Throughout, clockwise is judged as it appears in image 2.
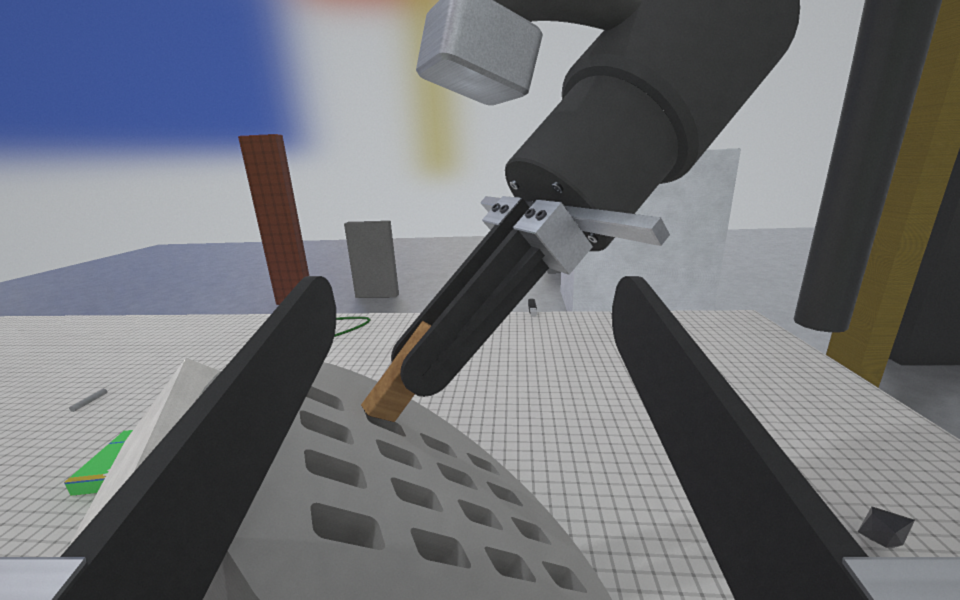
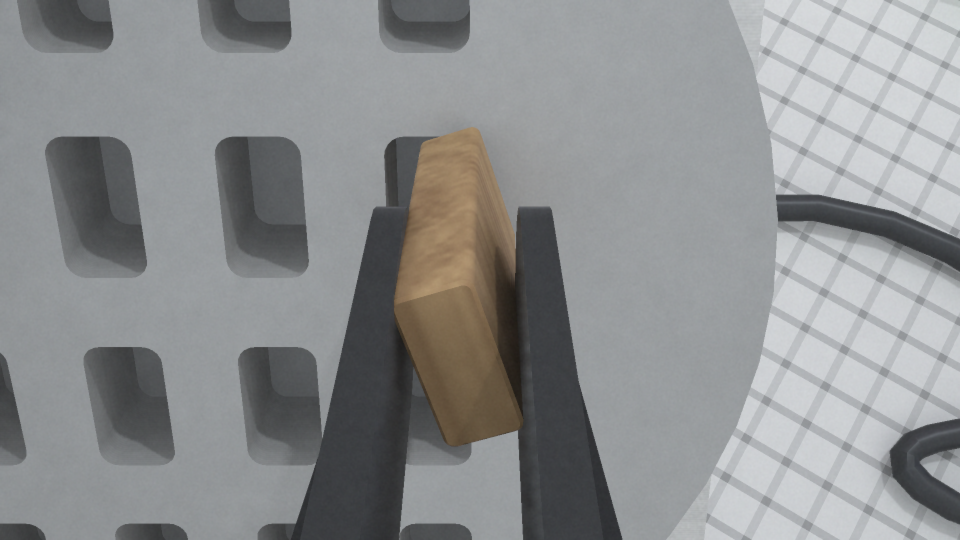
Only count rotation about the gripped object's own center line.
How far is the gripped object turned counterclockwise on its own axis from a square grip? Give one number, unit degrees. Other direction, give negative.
18
